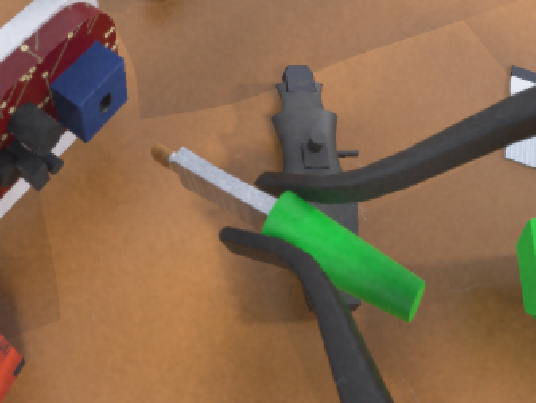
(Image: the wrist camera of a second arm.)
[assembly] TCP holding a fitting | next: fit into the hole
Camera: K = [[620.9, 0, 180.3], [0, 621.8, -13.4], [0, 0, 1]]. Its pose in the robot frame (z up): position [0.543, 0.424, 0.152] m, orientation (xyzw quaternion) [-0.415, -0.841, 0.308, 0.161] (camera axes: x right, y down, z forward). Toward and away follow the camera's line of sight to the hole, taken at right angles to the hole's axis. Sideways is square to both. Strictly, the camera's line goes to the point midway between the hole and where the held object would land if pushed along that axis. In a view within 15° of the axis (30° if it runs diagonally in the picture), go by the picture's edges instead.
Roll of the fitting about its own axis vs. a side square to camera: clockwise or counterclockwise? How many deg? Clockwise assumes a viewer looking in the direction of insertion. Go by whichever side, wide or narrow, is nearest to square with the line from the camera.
Hard to tell from this view: somewhere between 42° clockwise and 10° clockwise. A closer look or another angle would help.
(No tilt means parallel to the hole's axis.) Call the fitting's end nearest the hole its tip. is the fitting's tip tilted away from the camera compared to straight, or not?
yes
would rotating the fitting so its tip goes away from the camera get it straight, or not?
no
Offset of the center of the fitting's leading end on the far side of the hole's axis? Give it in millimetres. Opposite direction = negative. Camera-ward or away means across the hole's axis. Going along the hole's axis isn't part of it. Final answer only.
1
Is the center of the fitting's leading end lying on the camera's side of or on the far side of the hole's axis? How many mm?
Far side, 1 mm
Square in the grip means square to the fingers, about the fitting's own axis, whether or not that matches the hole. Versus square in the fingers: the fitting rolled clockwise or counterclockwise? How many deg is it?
Hard to tell from this view: somewhere between 13° clockwise and 18° counterclockwise. A closer look or another angle would help.
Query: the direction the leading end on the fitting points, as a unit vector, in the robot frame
[0.00, -0.97, -0.26]
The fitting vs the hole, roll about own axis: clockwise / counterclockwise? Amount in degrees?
Unclear from this view: somewhere between 6° clockwise and 25° counterclockwise. A closer look or another angle would help.
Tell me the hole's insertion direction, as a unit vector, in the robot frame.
[0.00, -1.00, 0.00]
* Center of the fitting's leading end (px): (156, 151)
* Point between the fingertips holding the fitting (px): (244, 209)
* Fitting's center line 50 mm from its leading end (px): (387, 285)
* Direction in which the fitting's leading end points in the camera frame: [-0.77, -0.28, 0.57]
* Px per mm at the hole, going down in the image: 4.7
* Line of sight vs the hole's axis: 67°
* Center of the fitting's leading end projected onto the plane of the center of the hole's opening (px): (101, 112)
